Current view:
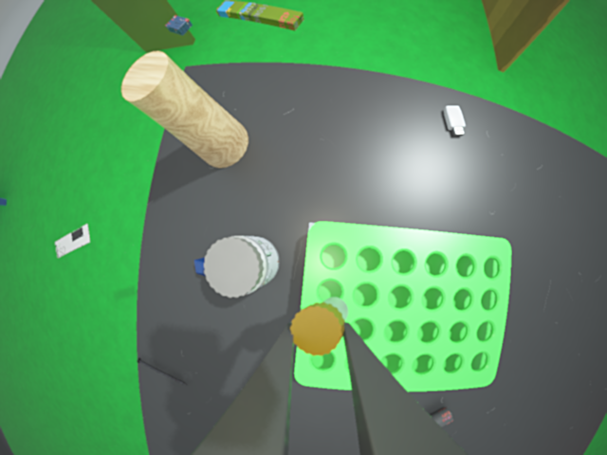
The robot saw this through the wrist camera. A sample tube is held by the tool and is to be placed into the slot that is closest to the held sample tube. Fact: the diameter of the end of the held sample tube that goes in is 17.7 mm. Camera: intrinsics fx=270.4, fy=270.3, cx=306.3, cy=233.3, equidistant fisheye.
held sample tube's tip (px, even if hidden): (334, 311)
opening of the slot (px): (330, 292)
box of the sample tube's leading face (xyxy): [321, 298, 347, 323]
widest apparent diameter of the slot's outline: 24 px
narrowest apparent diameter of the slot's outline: 24 px
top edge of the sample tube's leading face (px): (334, 298)
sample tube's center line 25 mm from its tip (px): (326, 319)
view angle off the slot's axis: 5°
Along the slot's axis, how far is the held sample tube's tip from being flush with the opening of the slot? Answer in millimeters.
Unclear from nearly end-on: probably 40 to 62 mm. A look from the side would help.
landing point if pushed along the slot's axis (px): (333, 301)
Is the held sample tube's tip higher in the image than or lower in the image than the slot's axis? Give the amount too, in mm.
7.4 mm lower
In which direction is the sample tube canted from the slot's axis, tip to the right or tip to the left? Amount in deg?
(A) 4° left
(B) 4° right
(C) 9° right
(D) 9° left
C
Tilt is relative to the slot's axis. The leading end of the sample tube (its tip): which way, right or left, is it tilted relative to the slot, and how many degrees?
Right, 9°
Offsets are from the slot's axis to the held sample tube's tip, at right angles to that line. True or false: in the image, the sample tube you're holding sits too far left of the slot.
False
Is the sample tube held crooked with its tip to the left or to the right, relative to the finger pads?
right
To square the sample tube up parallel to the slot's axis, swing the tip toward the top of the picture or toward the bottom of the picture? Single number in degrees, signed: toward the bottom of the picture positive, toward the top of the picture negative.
1
